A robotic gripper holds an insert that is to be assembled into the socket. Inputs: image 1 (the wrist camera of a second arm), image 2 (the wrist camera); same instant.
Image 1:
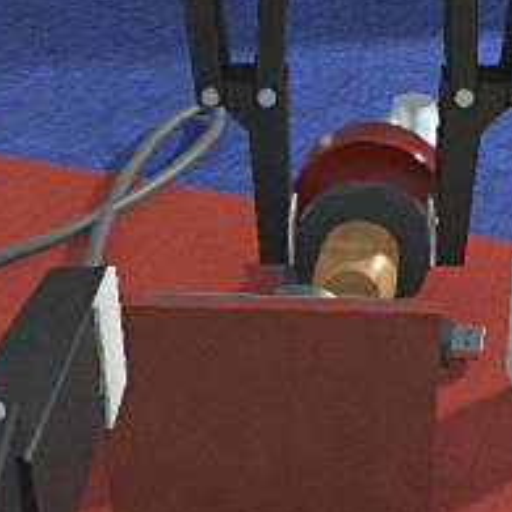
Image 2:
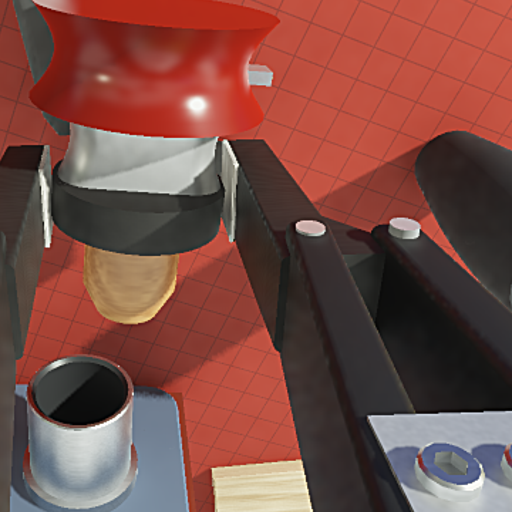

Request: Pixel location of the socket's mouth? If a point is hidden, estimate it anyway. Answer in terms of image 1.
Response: (300, 332)
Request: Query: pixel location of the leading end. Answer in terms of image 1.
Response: (351, 296)
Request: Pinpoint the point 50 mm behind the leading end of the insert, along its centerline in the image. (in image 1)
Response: (367, 224)
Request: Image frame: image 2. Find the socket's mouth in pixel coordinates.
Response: (80, 388)
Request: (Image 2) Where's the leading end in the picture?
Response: (126, 306)
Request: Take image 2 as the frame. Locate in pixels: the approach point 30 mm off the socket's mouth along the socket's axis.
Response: (79, 294)
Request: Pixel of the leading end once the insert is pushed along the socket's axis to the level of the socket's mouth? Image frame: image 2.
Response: (124, 379)
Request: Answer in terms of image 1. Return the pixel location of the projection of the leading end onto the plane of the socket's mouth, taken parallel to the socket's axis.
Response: (346, 345)
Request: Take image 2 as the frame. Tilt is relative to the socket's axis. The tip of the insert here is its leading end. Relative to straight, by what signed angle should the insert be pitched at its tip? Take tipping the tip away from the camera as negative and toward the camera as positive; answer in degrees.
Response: -4.1°
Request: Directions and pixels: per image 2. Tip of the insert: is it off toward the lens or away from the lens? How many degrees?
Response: Toward the lens, 4.1°
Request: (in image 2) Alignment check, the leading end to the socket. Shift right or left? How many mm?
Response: Left, 12 mm
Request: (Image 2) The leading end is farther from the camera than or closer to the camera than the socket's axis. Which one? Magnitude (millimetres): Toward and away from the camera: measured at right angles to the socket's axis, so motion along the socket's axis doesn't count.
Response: Farther, 3 mm
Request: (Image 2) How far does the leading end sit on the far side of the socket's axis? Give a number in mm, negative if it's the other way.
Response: 3
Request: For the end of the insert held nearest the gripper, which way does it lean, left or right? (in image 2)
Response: right
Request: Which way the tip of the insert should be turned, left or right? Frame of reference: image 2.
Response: It should be turned to the right.
